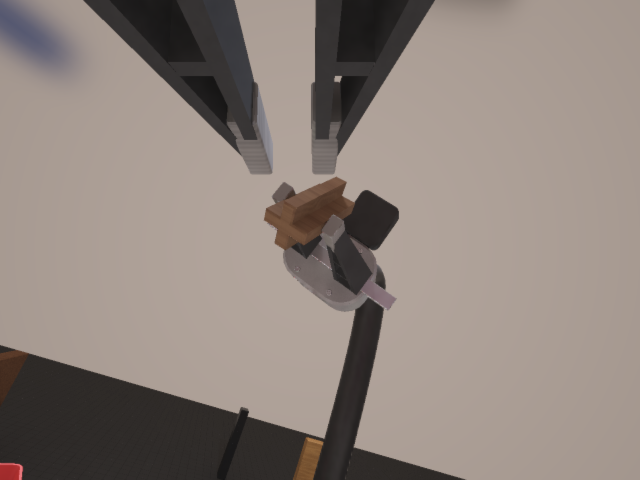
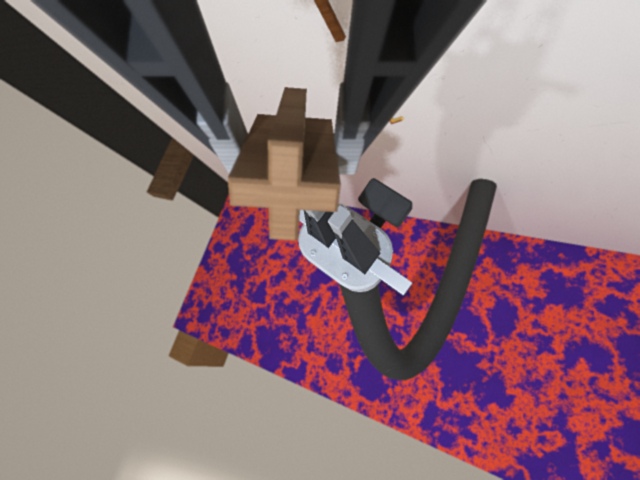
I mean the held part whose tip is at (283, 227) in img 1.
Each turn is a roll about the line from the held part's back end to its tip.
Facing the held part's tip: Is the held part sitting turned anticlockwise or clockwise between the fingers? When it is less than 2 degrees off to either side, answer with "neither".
Anticlockwise

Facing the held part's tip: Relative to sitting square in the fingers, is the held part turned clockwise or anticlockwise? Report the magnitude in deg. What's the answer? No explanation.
Anticlockwise, 4 degrees

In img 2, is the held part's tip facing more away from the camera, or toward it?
Away
